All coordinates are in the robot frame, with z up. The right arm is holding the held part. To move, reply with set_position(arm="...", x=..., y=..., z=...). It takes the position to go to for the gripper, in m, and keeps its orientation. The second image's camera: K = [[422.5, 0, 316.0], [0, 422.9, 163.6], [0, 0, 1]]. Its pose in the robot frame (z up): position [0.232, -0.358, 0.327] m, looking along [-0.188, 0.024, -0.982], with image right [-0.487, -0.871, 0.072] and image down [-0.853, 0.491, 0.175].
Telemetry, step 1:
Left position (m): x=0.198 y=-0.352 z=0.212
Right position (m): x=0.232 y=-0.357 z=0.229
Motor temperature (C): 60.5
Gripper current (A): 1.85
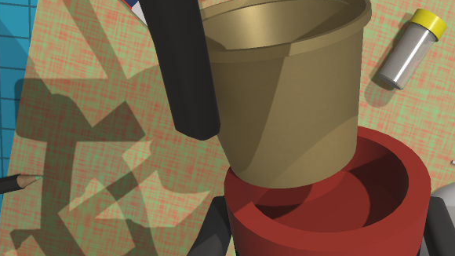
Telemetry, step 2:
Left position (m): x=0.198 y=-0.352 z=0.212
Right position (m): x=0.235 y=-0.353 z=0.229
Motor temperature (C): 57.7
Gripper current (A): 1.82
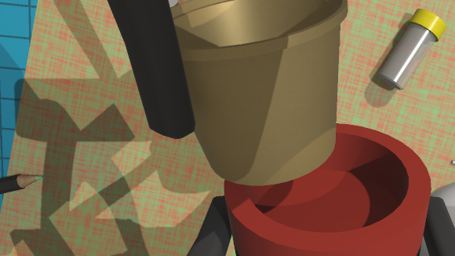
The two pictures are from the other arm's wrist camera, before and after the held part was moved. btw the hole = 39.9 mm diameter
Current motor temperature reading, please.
57.7 C

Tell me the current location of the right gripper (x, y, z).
x=0.235 y=-0.353 z=0.229
